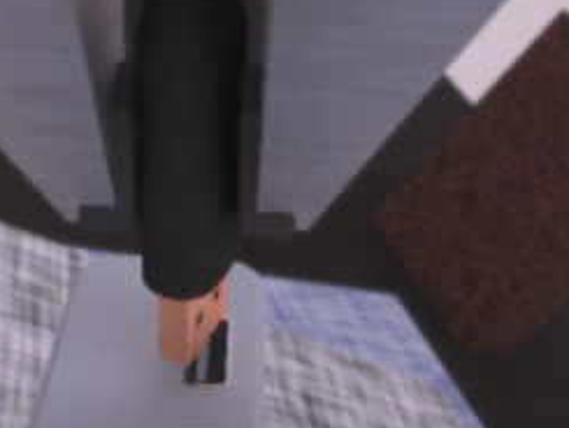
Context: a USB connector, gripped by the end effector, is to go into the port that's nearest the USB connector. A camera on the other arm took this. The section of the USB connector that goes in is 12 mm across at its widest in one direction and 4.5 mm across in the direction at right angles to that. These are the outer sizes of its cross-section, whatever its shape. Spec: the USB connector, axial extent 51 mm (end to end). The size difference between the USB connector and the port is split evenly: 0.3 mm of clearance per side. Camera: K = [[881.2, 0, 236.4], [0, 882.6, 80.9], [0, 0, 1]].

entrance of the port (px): (209, 349)
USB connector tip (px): (193, 334)
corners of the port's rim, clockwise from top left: (194, 318), (228, 319), (225, 384), (187, 383)
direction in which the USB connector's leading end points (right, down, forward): [-0.02, 0.90, 0.44]
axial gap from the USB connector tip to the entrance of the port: 2.5 mm
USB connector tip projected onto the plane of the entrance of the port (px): (193, 348)
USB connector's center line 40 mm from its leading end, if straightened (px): (196, 71)
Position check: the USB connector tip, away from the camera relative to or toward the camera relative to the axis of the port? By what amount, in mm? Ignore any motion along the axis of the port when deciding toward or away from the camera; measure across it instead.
away, 0.4 mm
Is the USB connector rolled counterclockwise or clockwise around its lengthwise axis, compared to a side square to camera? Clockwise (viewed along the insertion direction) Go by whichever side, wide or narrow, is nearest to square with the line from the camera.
clockwise
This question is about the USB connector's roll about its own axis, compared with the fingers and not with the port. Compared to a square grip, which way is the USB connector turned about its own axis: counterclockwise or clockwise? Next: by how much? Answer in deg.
clockwise, 22.4°
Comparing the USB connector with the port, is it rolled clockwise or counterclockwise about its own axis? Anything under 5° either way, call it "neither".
clockwise
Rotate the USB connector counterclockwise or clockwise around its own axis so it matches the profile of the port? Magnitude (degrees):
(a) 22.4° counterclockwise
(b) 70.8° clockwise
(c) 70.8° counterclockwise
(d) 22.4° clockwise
a
